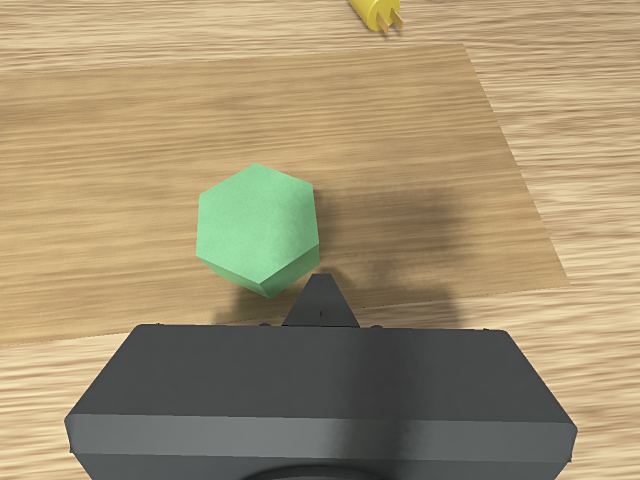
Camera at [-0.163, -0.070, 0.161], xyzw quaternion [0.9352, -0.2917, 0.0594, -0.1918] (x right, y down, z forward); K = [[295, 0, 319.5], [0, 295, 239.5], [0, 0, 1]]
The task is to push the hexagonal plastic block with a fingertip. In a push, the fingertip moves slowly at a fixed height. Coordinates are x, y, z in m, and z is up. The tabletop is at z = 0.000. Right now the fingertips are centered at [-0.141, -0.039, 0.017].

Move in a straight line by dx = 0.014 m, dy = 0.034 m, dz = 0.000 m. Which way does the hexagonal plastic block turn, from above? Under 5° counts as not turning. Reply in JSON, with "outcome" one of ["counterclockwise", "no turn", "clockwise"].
{"outcome": "counterclockwise"}

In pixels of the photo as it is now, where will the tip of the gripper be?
[307, 220]

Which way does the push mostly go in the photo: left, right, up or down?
up
